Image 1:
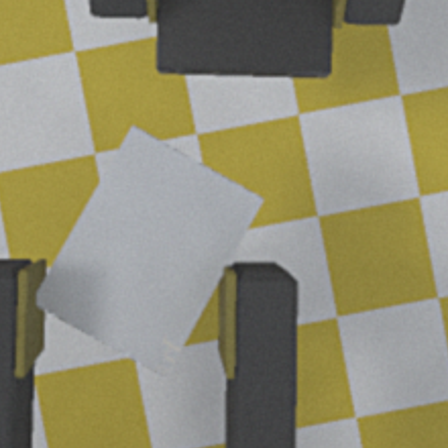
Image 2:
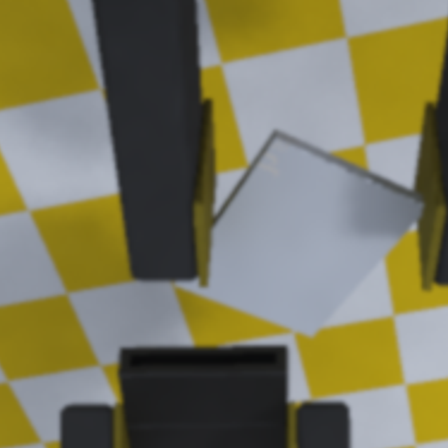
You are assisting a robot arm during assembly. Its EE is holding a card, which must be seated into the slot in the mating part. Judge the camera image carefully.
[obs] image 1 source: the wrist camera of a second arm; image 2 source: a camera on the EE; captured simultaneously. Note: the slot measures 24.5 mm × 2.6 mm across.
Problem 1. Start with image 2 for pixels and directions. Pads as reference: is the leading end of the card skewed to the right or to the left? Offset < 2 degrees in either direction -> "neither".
left
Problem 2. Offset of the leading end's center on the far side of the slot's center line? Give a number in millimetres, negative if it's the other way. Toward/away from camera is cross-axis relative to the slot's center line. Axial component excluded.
-1.9
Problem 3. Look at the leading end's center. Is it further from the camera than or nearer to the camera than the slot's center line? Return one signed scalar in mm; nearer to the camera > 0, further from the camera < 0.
1.9
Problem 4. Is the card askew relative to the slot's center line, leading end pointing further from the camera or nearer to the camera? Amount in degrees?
3 degrees further
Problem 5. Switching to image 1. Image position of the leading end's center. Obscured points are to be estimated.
(198, 162)
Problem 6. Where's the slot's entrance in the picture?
(243, 74)
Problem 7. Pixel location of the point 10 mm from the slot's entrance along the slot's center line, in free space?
(241, 135)
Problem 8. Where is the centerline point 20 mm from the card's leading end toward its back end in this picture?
(136, 272)
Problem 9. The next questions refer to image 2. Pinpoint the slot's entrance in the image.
(203, 359)
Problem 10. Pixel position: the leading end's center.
(244, 307)
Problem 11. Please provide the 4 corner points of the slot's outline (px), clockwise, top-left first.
(130, 354), (276, 352), (277, 364), (129, 366)
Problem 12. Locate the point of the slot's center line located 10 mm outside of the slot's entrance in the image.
(201, 319)
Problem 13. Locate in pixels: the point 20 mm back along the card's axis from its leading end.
(309, 225)
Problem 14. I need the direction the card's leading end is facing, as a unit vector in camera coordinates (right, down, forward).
[-0.47, 0.51, 0.72]
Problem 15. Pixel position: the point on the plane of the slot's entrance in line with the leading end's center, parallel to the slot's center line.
(244, 366)
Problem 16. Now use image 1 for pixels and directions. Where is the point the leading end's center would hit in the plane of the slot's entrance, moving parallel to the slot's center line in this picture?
(201, 72)
